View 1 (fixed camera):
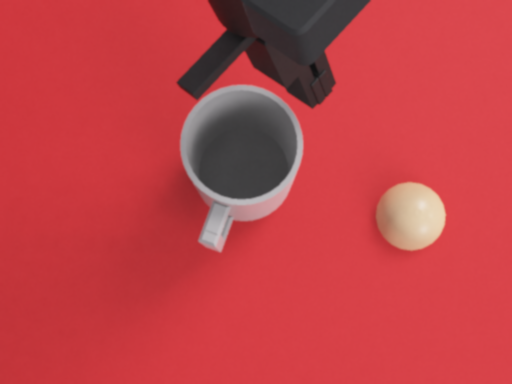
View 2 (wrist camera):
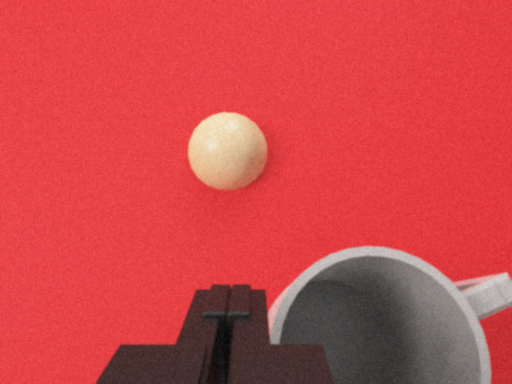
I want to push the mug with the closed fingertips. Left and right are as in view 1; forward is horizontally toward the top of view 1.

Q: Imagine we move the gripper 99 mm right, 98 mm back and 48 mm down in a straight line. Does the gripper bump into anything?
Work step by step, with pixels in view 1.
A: Path of the gripper's tip: [311, 88] to [454, 253]
Height above the table: 122 mm to 74 mm
Nothing is in the way.
Answer: No.
